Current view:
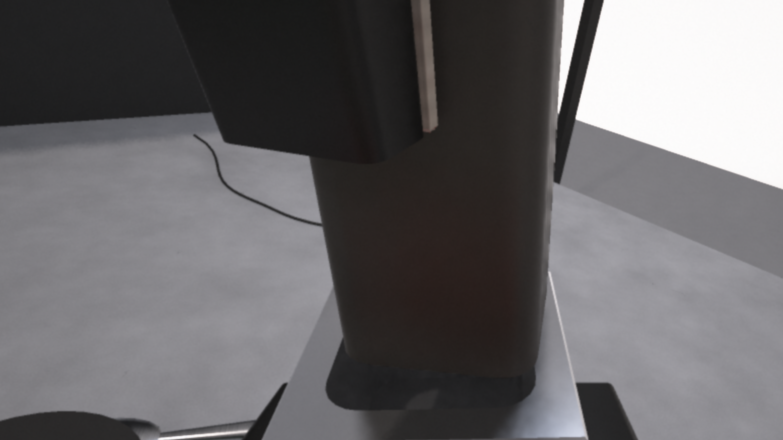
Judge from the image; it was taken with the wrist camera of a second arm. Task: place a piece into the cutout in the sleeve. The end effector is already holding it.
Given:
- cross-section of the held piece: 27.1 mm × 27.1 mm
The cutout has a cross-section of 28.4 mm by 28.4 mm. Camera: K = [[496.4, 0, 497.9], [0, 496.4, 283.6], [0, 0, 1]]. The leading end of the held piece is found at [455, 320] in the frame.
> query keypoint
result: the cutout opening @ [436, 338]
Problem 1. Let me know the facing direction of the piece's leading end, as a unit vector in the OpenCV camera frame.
[0.00, 0.86, 0.50]

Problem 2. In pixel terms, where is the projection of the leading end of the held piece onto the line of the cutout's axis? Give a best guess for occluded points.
[436, 332]

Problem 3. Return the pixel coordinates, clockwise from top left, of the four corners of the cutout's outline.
[360, 288], [523, 286], [540, 406], [315, 411]

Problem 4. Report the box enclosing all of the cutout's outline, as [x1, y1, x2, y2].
[315, 286, 540, 411]

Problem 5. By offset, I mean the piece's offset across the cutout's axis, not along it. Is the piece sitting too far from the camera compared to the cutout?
Yes

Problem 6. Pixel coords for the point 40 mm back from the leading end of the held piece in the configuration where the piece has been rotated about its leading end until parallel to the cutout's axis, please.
[439, 33]

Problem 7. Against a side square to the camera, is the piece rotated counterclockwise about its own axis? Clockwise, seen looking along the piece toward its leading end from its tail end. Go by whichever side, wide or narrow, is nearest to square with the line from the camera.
no

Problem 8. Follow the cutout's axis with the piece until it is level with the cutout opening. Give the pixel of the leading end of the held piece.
[455, 325]

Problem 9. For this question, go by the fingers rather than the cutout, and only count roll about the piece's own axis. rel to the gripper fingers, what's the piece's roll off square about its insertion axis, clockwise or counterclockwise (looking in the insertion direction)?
counterclockwise

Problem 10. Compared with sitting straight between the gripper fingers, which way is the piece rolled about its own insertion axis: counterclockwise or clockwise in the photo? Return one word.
counterclockwise

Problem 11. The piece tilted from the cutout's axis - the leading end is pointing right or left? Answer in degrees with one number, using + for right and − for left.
0

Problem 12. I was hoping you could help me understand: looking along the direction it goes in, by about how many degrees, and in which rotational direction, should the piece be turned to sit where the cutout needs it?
11° counterclockwise

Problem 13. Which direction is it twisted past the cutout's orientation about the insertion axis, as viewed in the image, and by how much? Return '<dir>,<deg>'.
clockwise,11

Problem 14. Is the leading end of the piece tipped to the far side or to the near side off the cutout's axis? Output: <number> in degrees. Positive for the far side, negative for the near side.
-2

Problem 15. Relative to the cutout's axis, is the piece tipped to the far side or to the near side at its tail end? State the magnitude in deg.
far side, 2°

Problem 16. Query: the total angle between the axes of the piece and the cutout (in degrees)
2°
